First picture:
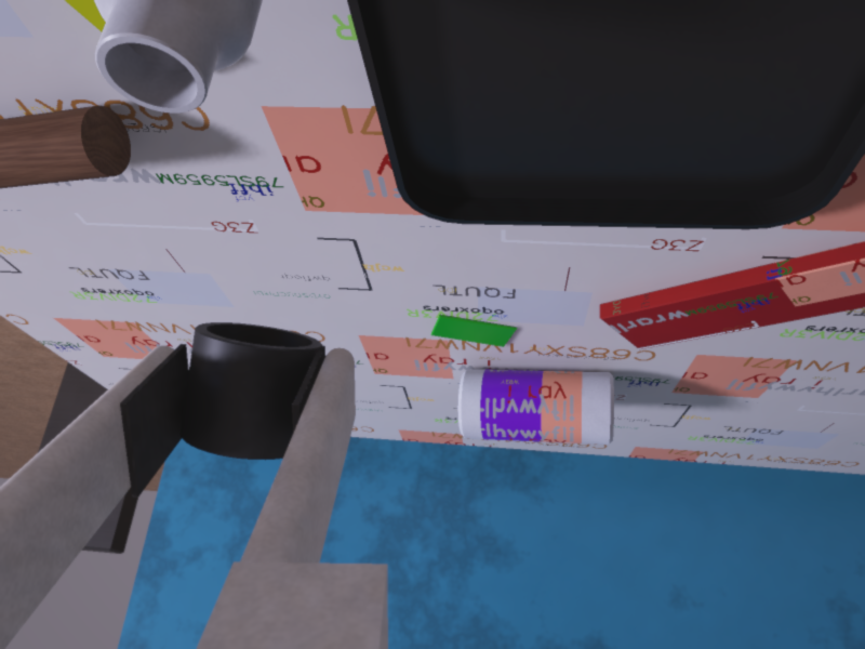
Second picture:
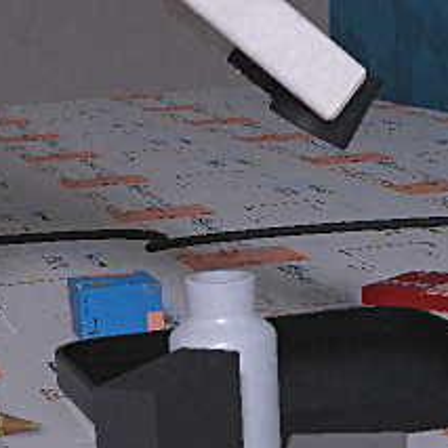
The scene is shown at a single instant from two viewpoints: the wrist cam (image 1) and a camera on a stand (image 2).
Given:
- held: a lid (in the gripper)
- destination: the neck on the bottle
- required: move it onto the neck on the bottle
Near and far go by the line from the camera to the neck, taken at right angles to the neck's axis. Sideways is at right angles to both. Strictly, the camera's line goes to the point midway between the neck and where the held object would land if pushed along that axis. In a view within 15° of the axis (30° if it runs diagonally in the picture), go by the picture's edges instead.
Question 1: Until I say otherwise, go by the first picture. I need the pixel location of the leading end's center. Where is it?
(260, 335)
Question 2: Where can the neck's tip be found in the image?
(151, 77)
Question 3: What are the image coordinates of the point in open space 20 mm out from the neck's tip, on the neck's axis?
(121, 167)
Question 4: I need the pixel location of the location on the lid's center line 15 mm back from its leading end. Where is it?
(249, 408)
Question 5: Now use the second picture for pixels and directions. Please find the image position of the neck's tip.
(219, 276)
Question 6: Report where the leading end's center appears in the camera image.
(306, 128)
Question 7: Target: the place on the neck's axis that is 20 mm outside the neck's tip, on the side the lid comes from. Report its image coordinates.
(216, 203)
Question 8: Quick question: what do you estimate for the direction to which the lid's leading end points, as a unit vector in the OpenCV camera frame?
[-0.46, 0.83, 0.30]
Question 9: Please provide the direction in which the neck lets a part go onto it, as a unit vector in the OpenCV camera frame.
[0.07, 0.95, 0.30]
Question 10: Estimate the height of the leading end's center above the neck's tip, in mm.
36
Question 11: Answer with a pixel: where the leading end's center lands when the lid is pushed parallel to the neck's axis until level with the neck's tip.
(311, 255)
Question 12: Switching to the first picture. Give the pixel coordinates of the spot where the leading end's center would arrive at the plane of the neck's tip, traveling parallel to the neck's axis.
(292, 185)
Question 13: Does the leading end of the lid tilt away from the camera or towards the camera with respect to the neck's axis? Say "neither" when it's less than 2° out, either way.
towards
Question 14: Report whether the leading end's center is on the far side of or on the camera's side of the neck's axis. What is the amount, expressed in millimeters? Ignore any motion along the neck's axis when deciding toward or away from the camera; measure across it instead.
20 mm to the far side
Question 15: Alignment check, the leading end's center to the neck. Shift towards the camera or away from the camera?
towards
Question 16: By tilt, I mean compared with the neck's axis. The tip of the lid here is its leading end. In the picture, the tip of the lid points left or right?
left
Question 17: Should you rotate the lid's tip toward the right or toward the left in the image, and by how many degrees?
Toward the right, 7°
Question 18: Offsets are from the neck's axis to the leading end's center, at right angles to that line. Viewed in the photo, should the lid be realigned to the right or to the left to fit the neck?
Left
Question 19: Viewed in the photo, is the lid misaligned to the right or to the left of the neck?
Right
